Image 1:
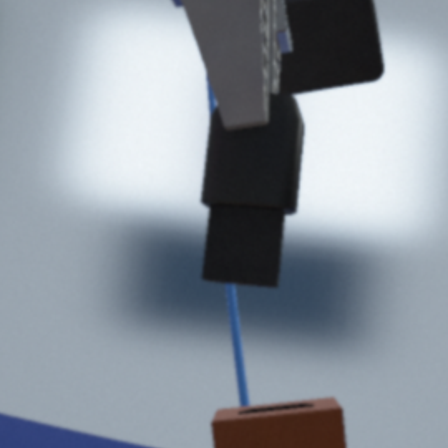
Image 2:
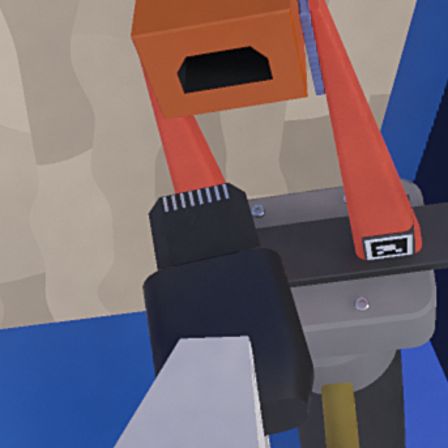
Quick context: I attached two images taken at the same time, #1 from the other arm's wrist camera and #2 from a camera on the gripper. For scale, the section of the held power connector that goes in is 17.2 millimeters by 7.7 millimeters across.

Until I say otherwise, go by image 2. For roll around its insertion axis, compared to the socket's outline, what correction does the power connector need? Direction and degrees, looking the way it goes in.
Counterclockwise 6°

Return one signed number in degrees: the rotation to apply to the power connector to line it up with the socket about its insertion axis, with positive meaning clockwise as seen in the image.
-6

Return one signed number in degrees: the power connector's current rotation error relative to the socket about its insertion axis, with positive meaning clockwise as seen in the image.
6

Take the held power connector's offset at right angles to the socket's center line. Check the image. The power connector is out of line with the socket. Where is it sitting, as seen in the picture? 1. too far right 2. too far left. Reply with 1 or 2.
2

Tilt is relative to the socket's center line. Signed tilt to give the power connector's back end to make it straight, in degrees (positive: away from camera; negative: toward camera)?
+5°

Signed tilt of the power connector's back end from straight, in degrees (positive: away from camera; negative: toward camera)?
-5°

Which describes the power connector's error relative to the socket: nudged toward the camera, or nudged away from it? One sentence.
It's nudged away from the camera.

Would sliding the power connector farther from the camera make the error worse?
Yes

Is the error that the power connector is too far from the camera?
Yes

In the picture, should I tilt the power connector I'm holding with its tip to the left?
No

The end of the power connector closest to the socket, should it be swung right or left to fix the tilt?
It should be swung right.

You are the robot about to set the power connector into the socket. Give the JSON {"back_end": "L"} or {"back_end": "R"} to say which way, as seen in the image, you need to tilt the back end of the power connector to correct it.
{"back_end": "L"}
